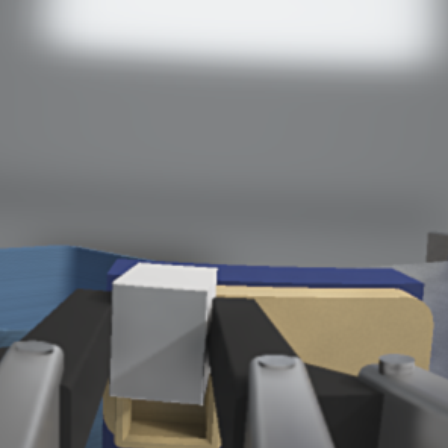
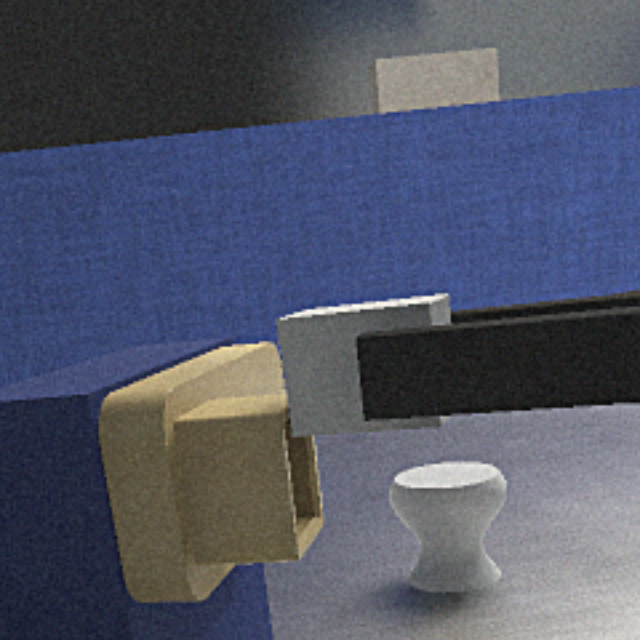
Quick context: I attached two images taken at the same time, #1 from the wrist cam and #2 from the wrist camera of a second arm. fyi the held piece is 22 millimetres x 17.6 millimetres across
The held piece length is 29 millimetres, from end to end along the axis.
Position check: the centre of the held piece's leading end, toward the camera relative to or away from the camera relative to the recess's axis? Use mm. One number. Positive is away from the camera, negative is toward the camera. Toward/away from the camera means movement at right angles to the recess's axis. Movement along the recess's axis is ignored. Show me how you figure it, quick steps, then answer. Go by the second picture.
The second picture: leading end at (299, 371), recess at (304, 473)
The first picture: leading end at (175, 313), recess at (169, 394)
Let g be the gap along the axis, d the offset away from the second picture's camera, and s the offset downward in the second picture
s ≈ -20.1 mm
In the second picture it looks 0.2 mm out along the axis: 0.97 g + 0.24 d + 0.01 s = 0.2
In the first picture it looks 0.5 mm across the axis (right is positive): 0.98 d - 0.17 s = 0.5
Solving: g = 1.1 mm, d = -3.0 mm
=> -3.0

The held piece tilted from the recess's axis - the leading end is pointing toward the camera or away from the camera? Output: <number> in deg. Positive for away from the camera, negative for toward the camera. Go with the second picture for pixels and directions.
6
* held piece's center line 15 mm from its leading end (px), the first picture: (167, 328)
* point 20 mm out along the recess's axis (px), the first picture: (167, 427)
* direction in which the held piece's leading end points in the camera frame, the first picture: [0.06, 0.11, 0.99]
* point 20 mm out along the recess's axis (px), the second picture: (402, 467)
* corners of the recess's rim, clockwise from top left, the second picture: (286, 426), (307, 408), (320, 515), (300, 543)
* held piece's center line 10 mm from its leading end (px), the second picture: (347, 367)
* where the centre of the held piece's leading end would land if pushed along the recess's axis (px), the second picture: (292, 372)
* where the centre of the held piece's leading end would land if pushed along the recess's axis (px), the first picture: (175, 312)
